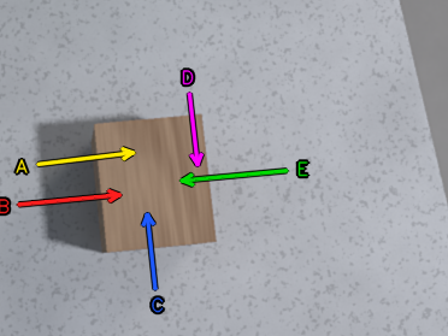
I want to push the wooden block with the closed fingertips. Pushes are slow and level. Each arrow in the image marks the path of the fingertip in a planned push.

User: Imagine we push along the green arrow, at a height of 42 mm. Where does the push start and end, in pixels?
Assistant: From (286, 170) to (182, 180)

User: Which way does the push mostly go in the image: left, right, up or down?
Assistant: left

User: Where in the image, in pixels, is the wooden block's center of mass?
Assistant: (148, 188)

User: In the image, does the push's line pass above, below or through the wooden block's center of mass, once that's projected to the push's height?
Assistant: Through it

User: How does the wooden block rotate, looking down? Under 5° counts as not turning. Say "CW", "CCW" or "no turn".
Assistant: no turn
